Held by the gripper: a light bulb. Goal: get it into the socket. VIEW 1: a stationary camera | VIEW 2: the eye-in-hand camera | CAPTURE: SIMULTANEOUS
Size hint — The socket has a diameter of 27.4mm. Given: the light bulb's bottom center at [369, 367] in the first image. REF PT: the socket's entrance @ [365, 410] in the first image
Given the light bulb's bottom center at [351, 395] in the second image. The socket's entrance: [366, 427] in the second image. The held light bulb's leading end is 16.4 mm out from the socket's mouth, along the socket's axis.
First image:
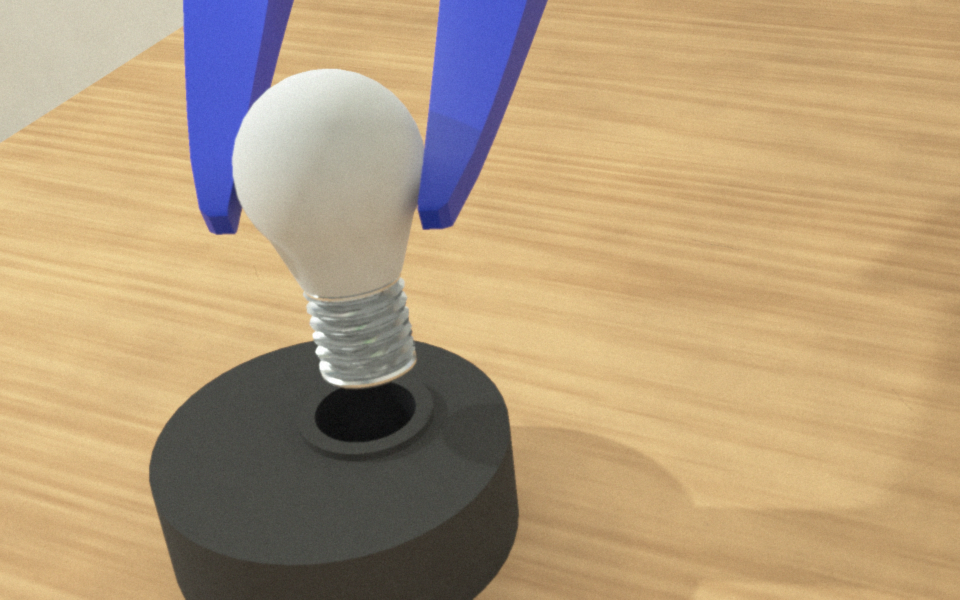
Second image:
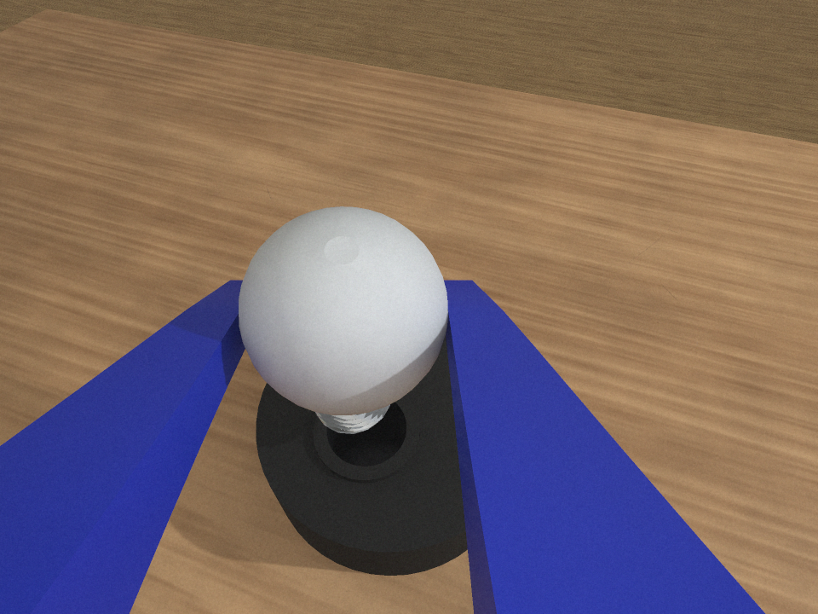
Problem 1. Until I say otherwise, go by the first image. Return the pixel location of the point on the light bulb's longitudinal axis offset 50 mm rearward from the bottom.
[334, 186]
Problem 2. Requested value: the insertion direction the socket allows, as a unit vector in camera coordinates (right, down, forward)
[0.09, 0.84, 0.54]
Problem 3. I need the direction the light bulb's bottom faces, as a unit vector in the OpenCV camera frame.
[0.15, 0.91, 0.39]
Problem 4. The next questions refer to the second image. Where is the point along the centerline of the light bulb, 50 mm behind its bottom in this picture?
[346, 321]
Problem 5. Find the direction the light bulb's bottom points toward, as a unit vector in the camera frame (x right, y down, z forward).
[-0.07, 0.50, 0.86]
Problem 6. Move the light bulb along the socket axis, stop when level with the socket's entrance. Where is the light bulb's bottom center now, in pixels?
[355, 419]
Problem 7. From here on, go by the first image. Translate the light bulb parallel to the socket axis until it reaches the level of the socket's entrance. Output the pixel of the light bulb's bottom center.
[378, 417]
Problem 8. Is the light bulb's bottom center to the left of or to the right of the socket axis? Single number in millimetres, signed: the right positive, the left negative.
+3.0
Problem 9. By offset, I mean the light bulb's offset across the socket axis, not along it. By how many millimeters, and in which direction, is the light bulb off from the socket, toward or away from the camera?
4.1 mm toward the camera
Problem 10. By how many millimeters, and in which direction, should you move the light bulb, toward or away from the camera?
4.1 mm away from the camera
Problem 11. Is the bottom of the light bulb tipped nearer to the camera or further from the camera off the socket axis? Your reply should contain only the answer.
nearer
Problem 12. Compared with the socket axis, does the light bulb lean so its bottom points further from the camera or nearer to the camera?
nearer
